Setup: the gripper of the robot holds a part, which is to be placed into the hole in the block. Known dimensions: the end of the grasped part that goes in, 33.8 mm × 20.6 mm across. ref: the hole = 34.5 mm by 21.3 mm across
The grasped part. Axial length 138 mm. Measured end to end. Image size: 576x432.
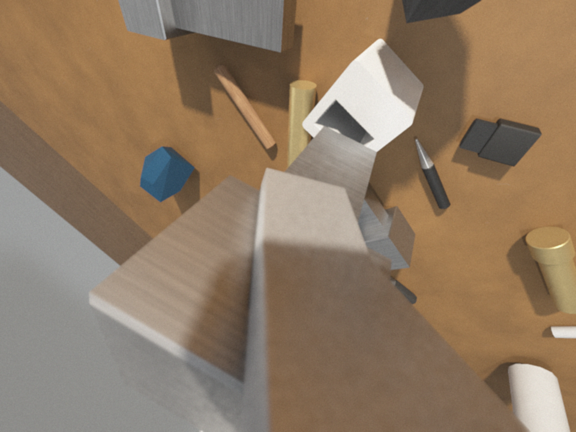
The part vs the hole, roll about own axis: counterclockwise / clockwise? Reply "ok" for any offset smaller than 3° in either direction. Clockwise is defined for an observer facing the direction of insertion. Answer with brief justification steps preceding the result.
Across its tip, its midline runs from (317, 141) to (367, 166)
Matched to the hole, that would run from (322, 133) to (361, 172)
So it's rolled about 19° counterclockwise
So: counterclockwise
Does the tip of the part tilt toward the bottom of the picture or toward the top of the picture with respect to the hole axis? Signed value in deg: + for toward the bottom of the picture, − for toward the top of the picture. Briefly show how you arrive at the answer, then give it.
Tip at (342, 153)
50 mm back along its center line: (320, 194)
If it were straight, that would be at (310, 202)
The difference has a component of 9.9 px toward the top of the picture
At about 1.65 px/mm, that's 9.9 / 1.65 = 6.0 mm
Its tail end leans asin(6.0 / 50) = 7° that way, so its tip points toward the bottom of the picture
So: +7
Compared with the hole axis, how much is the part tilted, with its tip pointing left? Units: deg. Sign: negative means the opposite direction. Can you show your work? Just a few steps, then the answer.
Tip at (342, 153)
50 mm back along its center line: (320, 194)
If it were straight, that would be at (310, 202)
The difference has a component of 8.6 px right
At about 2.09 px/mm, that's 8.6 / 2.09 = 4.1 mm
Its tail end leans asin(4.1 / 50) = 5° that way, so its tip points left
So: +5
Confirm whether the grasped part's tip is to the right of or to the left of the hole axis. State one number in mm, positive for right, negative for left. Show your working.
Tip at (342, 153), hole at (343, 131)
Gap along the axis ≈ 21.1 mm
Pushed straight in, it lands at (351, 138)
Its miss has a component of 9.3 px right
Scale that way ≈ 1.52 px/mm
Offset = 9.3 / 1.52 = 6.1 mm
So: +6.1
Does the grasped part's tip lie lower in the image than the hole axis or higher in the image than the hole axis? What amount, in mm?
3.7 mm lower
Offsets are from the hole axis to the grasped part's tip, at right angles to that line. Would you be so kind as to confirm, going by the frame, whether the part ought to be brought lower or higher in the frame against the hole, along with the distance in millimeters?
Higher, 3.7 mm
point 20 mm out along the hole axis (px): (333, 145)
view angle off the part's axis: 24°
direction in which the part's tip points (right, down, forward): [0.36, -0.56, 0.75]
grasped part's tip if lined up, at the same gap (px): (333, 145)
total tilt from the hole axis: 8°
